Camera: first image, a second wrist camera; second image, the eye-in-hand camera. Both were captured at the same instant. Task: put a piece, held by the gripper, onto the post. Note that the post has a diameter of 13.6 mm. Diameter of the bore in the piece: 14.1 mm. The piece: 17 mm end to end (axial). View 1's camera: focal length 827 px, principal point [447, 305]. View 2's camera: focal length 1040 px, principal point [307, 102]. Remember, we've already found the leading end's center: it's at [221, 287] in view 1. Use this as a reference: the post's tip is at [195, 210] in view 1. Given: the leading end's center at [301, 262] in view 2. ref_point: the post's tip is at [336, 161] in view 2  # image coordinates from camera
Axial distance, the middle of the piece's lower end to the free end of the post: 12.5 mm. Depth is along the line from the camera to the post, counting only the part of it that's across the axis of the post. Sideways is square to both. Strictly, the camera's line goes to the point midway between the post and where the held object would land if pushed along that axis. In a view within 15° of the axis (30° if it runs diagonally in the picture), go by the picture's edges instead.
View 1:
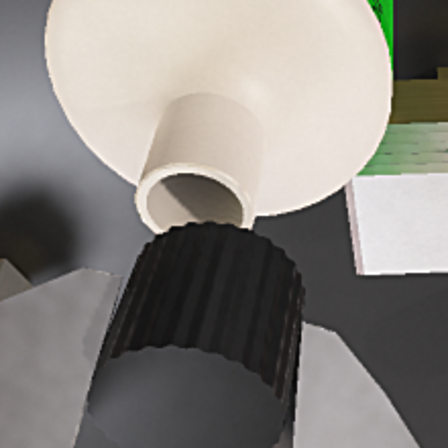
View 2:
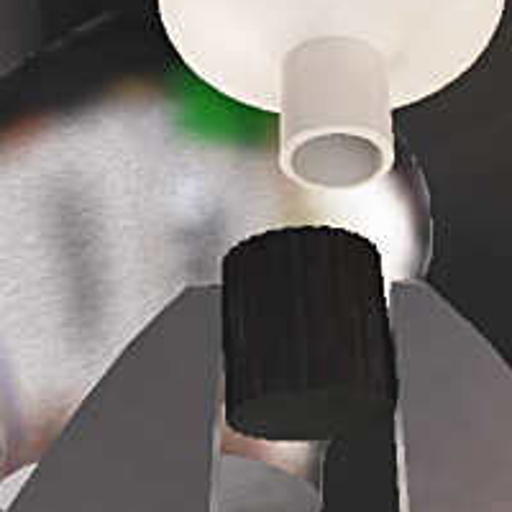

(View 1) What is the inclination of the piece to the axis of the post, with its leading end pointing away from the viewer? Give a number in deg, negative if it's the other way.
4
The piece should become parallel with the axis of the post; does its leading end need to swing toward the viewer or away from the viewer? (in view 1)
toward
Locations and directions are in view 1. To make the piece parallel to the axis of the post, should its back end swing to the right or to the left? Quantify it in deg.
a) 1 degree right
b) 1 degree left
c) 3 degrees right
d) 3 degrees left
c
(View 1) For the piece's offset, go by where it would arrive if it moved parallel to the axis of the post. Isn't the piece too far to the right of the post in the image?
Yes
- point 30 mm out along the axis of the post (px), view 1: [144, 424]
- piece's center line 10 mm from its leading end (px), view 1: [203, 354]
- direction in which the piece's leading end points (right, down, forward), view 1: [-0.02, -0.68, 0.73]
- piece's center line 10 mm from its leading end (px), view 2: [307, 347]
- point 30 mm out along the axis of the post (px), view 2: [345, 404]
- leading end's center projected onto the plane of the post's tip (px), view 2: [300, 170]
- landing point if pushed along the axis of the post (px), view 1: [235, 210]
